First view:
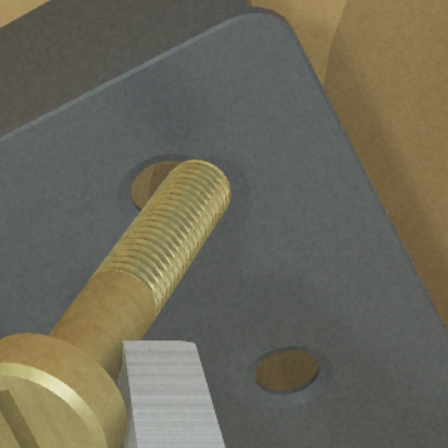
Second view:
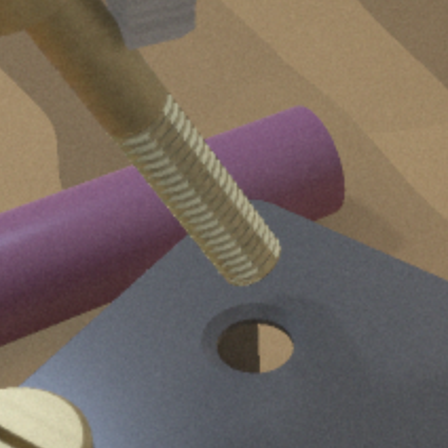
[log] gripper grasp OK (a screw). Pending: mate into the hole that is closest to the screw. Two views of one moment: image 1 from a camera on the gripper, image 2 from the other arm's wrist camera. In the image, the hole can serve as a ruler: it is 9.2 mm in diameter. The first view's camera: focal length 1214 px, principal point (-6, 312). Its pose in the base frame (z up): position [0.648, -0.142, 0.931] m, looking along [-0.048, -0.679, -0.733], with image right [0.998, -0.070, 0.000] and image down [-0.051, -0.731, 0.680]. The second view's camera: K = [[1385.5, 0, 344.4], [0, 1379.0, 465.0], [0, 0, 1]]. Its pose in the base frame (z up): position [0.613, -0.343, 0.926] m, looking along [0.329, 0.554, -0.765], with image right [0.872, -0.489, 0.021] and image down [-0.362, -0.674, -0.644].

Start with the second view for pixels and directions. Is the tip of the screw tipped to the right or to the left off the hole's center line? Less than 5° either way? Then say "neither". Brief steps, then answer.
Tip at (252, 261)
30 mm back along its center line: (113, 80)
If it were straight, that would be at (243, 39)
The difference has a component of 133.0 px to the left
At about 9.87 px/mm, that's 133.0 / 9.87 = 13.5 mm
Its tail end leans asin(13.5 / 30) = 27° that way, so its tip points to the right
Final answer: right
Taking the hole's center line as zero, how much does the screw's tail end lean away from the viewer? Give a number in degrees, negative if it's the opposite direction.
-4
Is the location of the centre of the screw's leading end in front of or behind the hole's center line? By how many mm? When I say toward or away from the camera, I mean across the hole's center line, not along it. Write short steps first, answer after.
The second view: tip at (252, 261), hole at (254, 339)
The first view: tip at (200, 187), hole at (168, 195)
Let g be the gap along the axis, d the offset away from the second view's camera, and s the offset to the right in the second view
s ≈ 0.1 mm
In the second view it looks 9.3 mm out along the axis: 0.71 g + 0.7 d = 9.3
In the first view it looks -0.2 mm out along the axis: 0.62 g - 0.65 d + 0.45 s = -0.2
Solving: g = 6.6 mm, d = 6.6 mm
Final answer: 6.6 mm behind
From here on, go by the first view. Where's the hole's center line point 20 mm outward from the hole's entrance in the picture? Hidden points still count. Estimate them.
(186, 302)
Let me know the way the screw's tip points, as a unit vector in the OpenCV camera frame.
[0.44, -0.53, 0.73]
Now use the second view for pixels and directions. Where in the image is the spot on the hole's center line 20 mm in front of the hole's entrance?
(249, 208)
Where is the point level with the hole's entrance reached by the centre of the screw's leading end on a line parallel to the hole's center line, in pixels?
(254, 301)
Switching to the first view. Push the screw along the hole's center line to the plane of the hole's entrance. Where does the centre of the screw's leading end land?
(193, 155)
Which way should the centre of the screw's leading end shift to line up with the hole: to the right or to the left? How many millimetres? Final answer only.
3.9 mm left
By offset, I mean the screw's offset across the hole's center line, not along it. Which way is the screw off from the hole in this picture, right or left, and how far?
Right, 3.9 mm
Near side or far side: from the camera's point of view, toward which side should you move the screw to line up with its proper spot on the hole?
Far side
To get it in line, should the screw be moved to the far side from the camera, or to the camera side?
To the far side from the camera, 5.3 mm.
